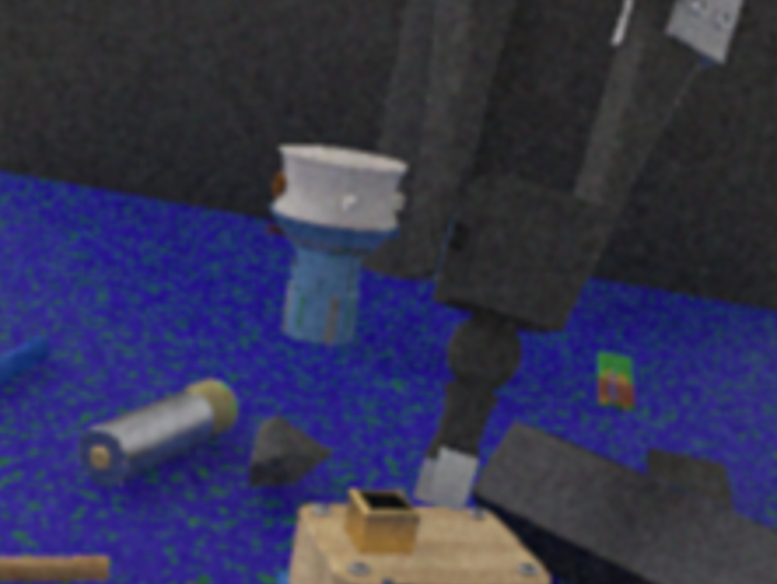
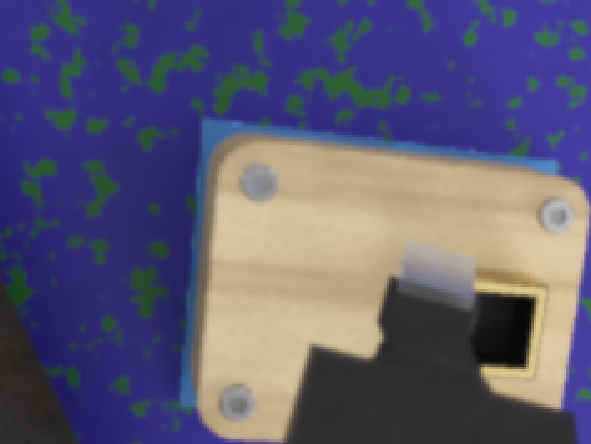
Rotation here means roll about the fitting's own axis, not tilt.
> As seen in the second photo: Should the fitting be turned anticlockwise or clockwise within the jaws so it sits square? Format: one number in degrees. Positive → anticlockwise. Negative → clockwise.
18

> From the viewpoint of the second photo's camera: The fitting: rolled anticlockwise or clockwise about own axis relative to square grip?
clockwise

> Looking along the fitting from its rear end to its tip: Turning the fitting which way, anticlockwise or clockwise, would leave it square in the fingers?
anticlockwise
